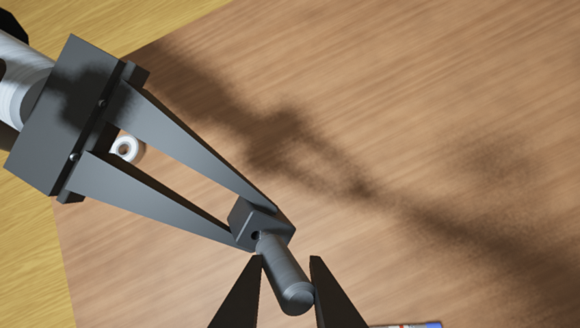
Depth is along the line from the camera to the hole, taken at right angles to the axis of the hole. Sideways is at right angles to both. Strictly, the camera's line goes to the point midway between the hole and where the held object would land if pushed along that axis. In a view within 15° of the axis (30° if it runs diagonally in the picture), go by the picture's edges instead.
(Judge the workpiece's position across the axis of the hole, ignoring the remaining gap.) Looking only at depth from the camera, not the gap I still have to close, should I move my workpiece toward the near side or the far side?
Toward the far side.

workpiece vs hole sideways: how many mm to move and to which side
3.2 mm, left
